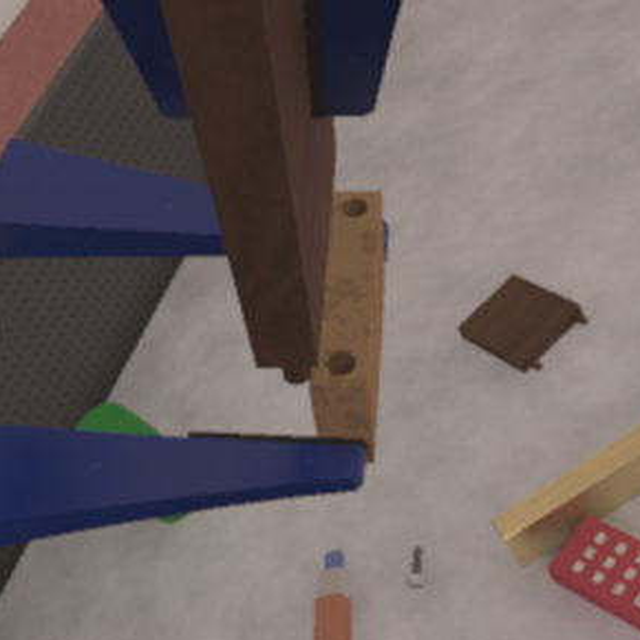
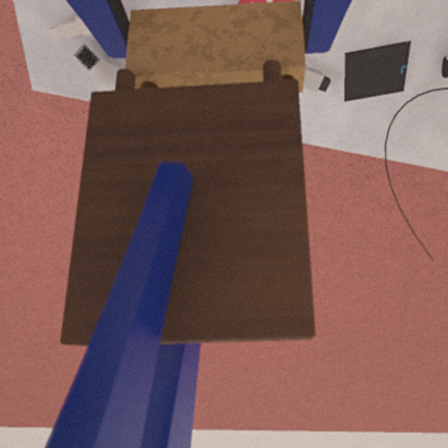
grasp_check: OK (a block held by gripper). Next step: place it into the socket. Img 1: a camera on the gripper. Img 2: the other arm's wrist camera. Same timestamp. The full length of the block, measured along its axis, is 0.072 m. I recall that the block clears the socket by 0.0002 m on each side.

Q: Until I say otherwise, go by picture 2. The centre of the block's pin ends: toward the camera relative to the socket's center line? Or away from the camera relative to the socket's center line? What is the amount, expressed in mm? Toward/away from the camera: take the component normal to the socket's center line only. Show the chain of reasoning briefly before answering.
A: Picture 2: tip at [198, 69], socket at [217, 85]
Picture 1: tip at [306, 292], socket at [347, 280]
Let g be the gap along the axis, d the offset away from picture 2's camera, and s the offset to the right in picture 2
s ≈ -5.3 mm
In picture 2 it looks -3.6 mm out along the axis: 0.76 g + 0.65 d + 0.02 s = -3.6
In picture 1 it looks -7.9 mm across the axis (right is positive): 0.95 d + 0.31 s = -7.9
Solving: g = 1.0 mm, d = -6.6 mm
=> Toward, 6.6 mm
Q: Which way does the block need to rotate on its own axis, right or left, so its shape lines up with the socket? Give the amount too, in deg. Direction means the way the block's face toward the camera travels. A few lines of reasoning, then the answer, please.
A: Across its tip, its midline runs from [117, 74] to [280, 64]
Matched to the socket, that would run from [117, 73] to [280, 65]
So it's rolled about 1° left
=> Right, 1°
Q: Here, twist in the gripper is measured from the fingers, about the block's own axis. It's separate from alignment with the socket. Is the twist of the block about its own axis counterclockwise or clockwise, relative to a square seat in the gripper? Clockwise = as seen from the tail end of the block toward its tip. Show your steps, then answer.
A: Across its tip, its midline runs from [117, 74] to [280, 64]
Square in the fingers, that would run from [120, 78] to [280, 59]
So it's rolled about 4° clockwise
=> Clockwise
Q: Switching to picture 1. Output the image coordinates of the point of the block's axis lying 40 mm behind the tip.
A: [273, 82]
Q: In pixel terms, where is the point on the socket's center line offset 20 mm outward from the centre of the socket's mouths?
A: [339, 189]
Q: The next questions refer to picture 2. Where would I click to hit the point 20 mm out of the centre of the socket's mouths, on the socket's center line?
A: [216, 145]
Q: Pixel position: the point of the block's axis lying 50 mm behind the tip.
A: [193, 244]
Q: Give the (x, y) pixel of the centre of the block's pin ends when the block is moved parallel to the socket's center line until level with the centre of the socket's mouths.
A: [198, 66]
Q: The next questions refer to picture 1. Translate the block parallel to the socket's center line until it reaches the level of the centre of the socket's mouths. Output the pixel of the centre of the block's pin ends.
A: [307, 296]
